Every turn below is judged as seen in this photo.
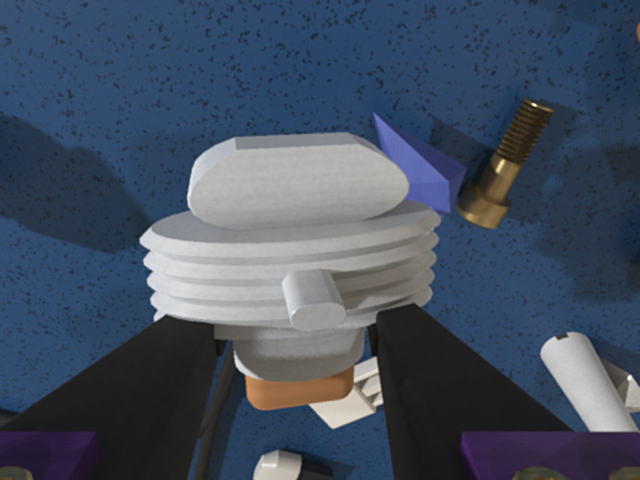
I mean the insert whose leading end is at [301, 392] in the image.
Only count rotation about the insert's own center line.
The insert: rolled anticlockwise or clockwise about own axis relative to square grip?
anticlockwise

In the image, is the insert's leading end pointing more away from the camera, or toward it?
away
